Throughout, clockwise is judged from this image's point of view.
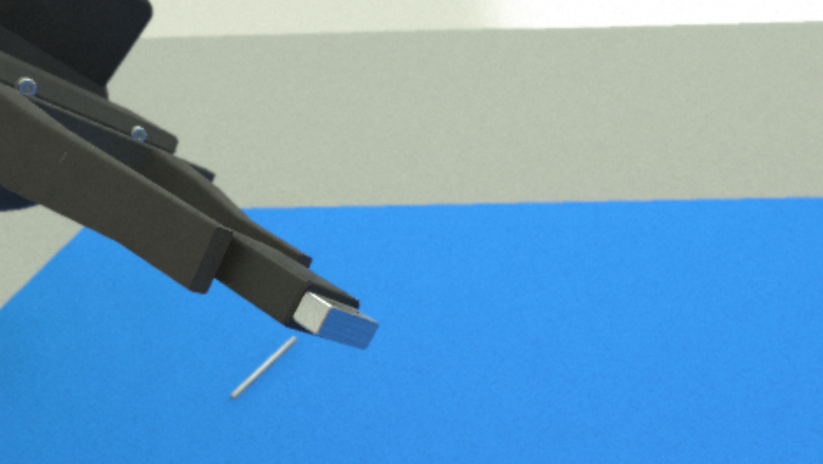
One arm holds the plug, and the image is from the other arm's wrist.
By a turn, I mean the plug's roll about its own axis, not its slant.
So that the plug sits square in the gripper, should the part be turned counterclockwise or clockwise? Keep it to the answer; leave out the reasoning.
counterclockwise
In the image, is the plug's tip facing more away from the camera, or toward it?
toward
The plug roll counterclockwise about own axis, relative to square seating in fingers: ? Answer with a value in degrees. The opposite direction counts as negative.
-4.1
